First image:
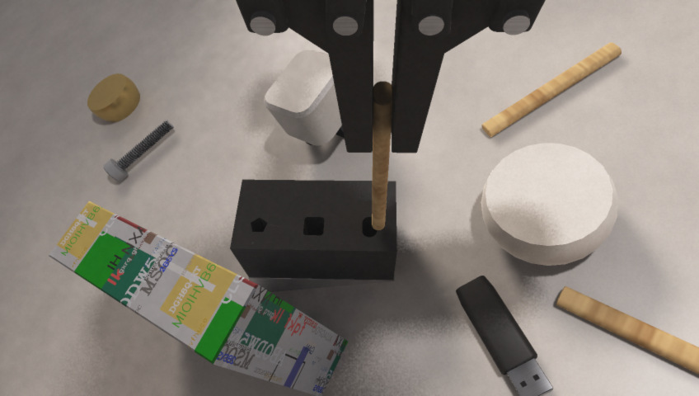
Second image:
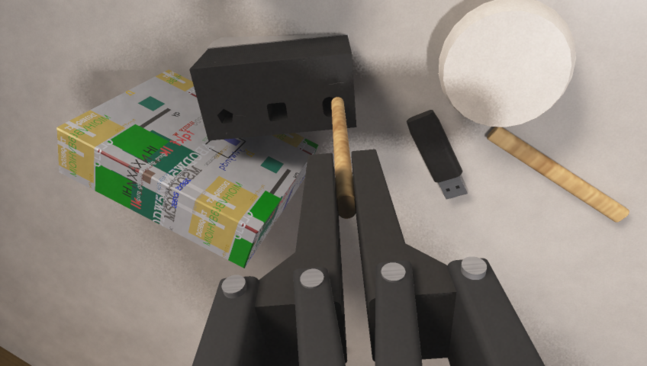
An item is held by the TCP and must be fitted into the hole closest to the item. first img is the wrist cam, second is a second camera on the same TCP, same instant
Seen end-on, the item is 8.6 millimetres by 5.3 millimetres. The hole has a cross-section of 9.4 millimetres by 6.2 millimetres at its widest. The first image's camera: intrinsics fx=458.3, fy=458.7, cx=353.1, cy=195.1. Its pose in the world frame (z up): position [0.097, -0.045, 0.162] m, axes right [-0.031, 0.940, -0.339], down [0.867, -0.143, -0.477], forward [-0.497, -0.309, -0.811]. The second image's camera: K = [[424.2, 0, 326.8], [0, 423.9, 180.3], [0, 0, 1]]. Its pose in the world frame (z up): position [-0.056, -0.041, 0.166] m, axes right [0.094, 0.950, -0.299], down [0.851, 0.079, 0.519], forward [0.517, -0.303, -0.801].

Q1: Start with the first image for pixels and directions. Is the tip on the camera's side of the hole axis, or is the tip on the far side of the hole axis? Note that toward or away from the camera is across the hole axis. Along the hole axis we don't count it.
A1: far side
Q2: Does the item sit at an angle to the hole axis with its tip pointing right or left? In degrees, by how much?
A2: 0°
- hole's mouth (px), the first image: (369, 226)
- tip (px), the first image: (378, 221)
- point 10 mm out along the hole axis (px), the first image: (369, 215)
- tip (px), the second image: (337, 106)
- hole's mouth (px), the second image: (329, 107)
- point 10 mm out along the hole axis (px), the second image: (330, 115)
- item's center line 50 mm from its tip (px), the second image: (342, 161)
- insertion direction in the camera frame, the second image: [-0.01, -0.52, 0.86]
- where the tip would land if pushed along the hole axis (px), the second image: (337, 103)
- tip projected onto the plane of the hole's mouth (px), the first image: (378, 224)
